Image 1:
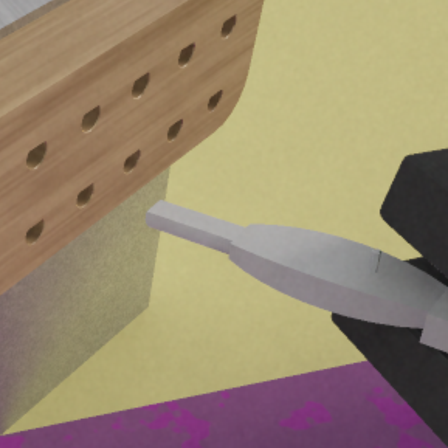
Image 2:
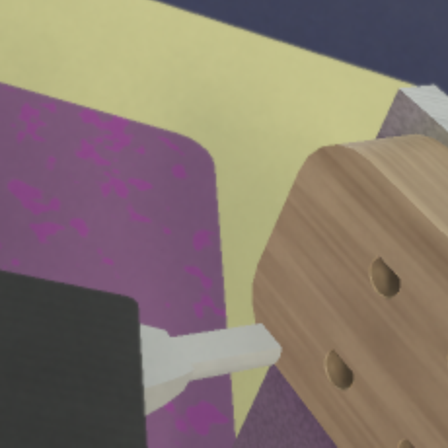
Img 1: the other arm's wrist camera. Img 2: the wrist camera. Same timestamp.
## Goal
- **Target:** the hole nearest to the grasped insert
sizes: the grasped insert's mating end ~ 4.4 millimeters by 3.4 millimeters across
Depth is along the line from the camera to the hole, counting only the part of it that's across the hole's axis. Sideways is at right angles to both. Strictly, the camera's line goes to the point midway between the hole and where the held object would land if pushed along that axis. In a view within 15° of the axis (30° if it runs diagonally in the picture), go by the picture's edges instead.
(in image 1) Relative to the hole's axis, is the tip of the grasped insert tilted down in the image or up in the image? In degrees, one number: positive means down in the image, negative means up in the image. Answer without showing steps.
7
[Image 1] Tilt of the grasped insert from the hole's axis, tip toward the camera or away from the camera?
away
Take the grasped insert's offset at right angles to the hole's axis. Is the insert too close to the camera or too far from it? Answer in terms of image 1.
Too far
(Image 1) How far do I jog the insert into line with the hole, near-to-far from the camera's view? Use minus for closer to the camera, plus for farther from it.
-4 mm
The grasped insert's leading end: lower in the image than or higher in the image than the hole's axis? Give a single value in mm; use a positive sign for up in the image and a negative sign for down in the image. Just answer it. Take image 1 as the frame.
0
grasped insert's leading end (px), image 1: [153, 212]
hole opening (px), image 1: [37, 154]
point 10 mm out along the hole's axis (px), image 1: [87, 179]
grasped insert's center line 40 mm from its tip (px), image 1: [431, 306]
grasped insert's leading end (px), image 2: [267, 343]
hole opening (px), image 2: [384, 277]
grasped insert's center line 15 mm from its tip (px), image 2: [168, 361]
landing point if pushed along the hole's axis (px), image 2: [392, 311]
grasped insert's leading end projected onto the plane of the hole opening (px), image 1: [48, 161]
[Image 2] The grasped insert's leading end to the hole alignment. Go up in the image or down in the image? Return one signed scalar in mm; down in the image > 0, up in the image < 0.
-4
